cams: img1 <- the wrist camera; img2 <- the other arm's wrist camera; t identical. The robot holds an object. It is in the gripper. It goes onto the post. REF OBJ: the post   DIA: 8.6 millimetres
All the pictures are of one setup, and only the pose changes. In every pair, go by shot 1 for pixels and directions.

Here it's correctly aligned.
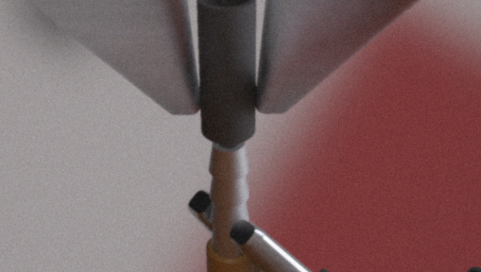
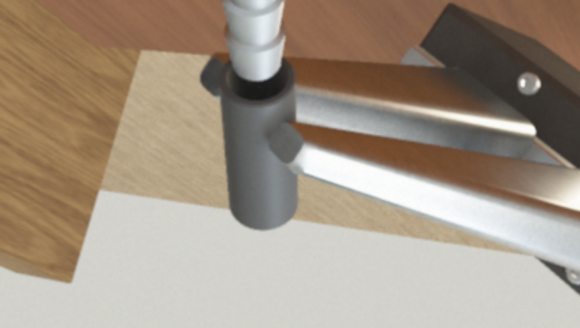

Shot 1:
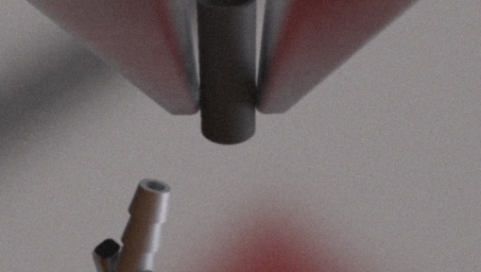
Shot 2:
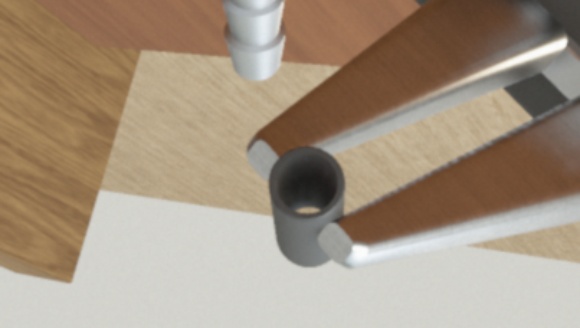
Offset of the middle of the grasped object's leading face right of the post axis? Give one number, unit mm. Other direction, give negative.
11.7
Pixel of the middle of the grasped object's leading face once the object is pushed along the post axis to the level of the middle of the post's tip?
[210, 196]
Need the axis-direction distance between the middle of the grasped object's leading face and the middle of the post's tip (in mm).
15.2 mm

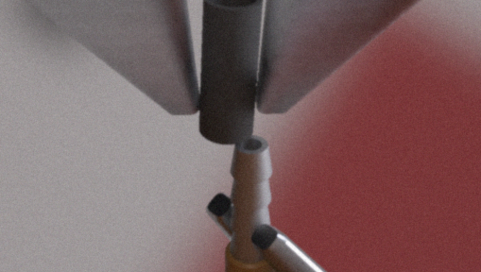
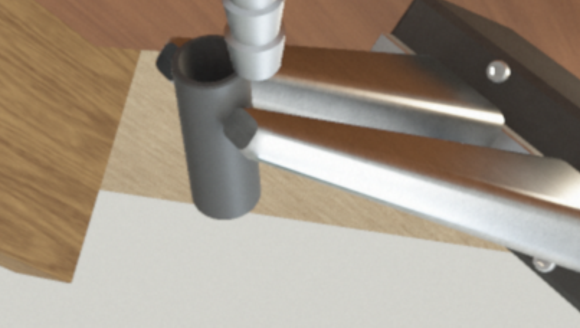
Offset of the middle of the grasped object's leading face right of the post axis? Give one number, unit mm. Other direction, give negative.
-5.2
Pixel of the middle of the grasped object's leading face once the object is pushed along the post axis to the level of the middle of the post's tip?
[225, 132]
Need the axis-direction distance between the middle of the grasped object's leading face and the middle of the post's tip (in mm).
0.4 mm

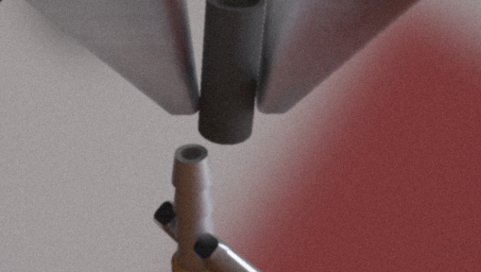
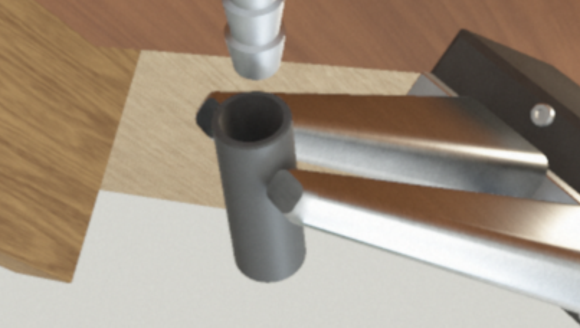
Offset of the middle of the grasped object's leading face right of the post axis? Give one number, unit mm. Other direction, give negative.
6.9
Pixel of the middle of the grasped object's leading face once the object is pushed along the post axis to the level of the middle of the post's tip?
[224, 135]
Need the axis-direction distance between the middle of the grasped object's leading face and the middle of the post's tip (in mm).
1.4 mm

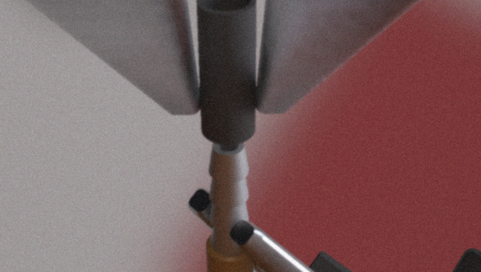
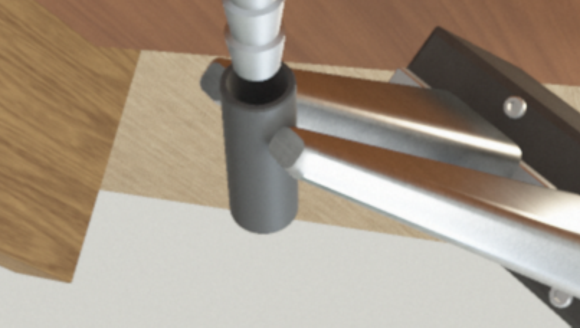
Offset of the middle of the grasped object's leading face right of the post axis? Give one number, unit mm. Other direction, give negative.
0.1
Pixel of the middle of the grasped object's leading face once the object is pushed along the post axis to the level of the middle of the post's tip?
[228, 145]
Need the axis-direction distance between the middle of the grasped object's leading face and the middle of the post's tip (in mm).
4.0 mm

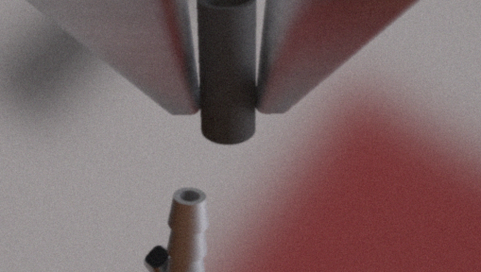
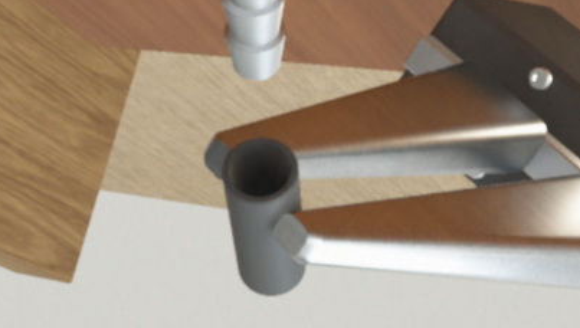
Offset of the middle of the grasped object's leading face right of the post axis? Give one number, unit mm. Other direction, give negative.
7.1
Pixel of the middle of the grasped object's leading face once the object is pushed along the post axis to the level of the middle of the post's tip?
[224, 183]
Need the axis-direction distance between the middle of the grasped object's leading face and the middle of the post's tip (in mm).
12.7 mm
